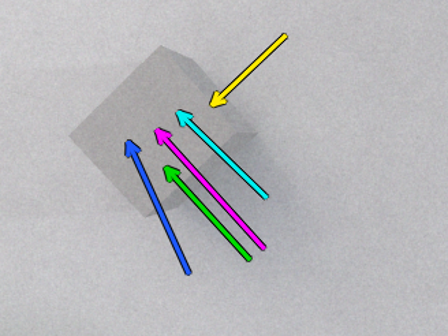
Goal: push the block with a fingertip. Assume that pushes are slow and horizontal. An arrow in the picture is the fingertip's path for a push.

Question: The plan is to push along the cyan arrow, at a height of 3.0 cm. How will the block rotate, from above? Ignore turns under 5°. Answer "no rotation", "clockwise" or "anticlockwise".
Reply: anticlockwise
